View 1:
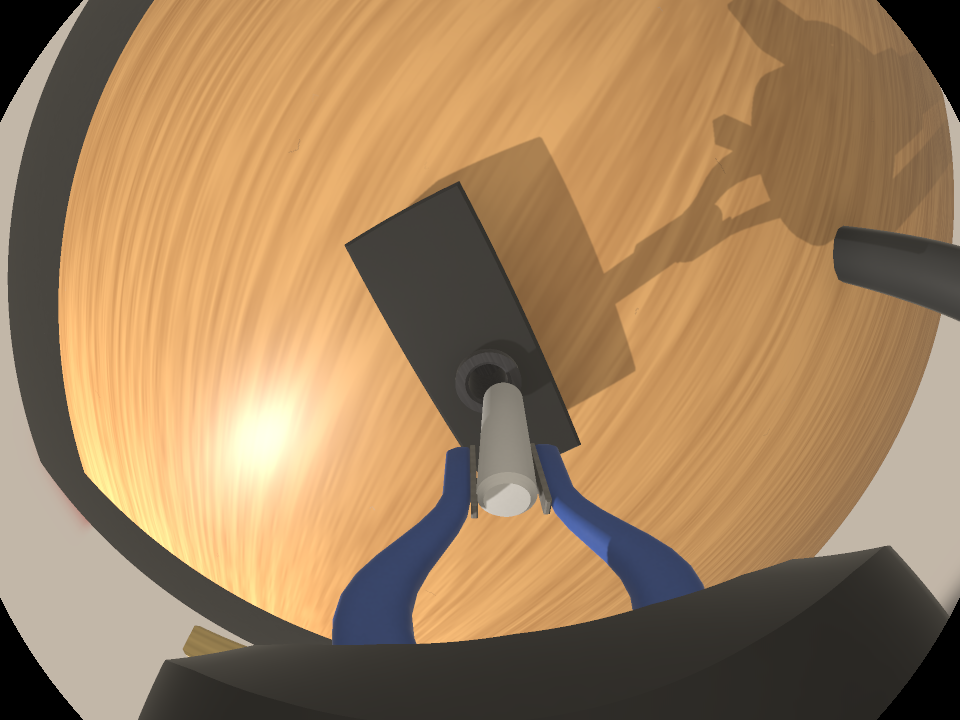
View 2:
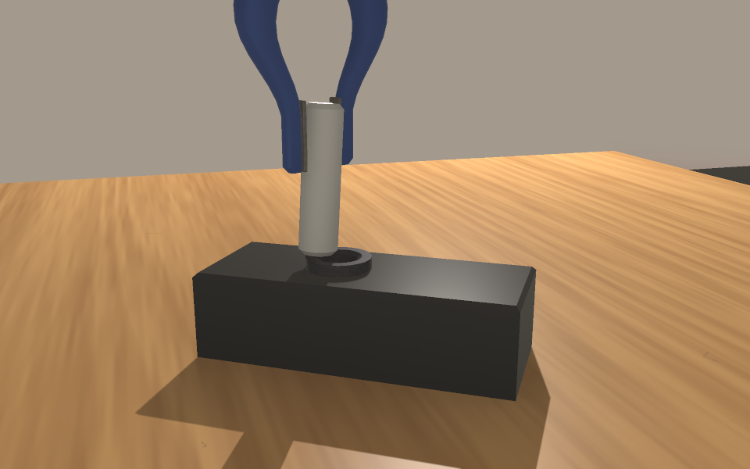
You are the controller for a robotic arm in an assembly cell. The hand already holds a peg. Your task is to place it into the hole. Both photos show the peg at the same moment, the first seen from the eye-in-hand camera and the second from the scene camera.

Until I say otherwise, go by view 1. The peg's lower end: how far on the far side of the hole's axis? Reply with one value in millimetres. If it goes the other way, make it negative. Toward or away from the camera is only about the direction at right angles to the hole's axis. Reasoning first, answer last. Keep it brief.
View 1: tip at [502, 398], hole at [488, 384]
View 2: tip at [318, 253], hole at [338, 256]
Let g be the gap along the axis, d the offset away from view 1's camera, and s the offset to the right in view 1
s ≈ 3.8 mm
In view 1 it looks 5.6 mm out along the axis: 0.4 g + 0.92 d - 0.04 s = 5.6
In view 2 it looks 1.1 mm out along the axis: 0.96 g + 0.17 d - 0.23 s = 1.1
Solving: g = 1.0 mm, d = 5.8 mm
So: 5.8
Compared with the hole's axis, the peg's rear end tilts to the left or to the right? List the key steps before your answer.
Tip at [502, 398]
30 mm back along its center line: [505, 449]
If it were straight, that would be at [514, 448]
The difference has a component of 8.7 px to the left
At about 3.89 px/mm, that's 8.7 / 3.89 = 2.2 mm
Its rear end leans asin(2.2 / 30) = 4° that way, so its tip points to the right
So: Left
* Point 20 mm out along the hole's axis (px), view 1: [492, 412]
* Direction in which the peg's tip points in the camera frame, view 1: [0.04, -0.33, 0.94]
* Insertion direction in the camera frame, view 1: [-0.03, -0.33, 0.94]
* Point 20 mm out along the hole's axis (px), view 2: [338, 197]
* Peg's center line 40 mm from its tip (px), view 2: [322, 132]
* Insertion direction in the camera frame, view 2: [0.00, 0.96, 0.26]
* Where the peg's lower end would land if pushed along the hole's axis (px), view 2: [318, 256]
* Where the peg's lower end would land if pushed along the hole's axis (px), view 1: [502, 397]
